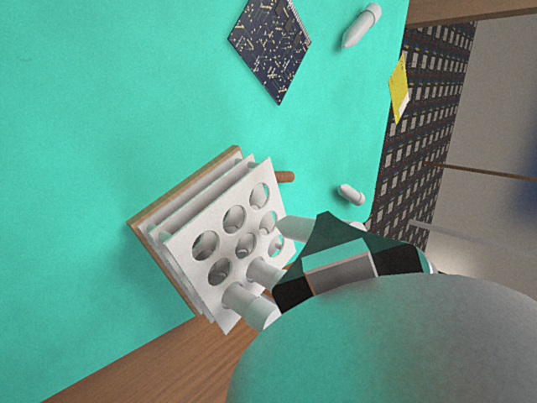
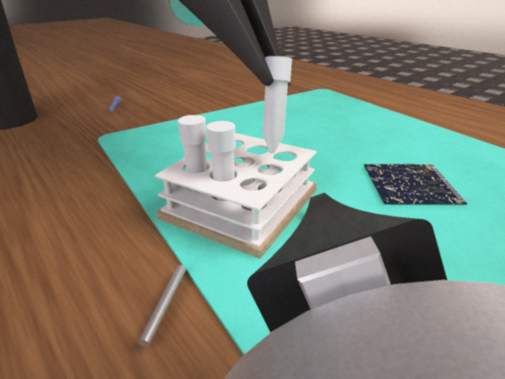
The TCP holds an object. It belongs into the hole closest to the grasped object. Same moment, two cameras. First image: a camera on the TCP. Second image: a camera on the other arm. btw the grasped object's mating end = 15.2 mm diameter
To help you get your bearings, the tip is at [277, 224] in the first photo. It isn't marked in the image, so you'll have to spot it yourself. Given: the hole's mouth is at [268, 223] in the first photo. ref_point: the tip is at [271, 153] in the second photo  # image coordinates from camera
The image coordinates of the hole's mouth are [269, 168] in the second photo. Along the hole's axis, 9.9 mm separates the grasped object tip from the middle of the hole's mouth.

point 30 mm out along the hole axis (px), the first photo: [304, 237]
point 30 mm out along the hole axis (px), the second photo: [270, 129]
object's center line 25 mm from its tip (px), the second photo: [274, 117]
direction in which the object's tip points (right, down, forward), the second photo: [-0.06, 0.98, 0.21]
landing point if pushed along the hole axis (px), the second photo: [271, 165]
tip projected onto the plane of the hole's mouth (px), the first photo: [266, 219]
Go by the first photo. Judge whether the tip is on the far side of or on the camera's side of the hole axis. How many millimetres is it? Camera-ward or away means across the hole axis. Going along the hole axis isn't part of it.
4.5 mm to the camera's side
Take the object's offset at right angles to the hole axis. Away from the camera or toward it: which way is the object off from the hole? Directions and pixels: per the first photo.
toward
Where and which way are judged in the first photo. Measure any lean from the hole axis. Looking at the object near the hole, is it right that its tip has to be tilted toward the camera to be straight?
Yes
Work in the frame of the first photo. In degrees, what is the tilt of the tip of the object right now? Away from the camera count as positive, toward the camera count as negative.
+19°
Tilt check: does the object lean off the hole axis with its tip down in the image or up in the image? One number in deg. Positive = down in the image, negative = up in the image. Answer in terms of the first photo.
5
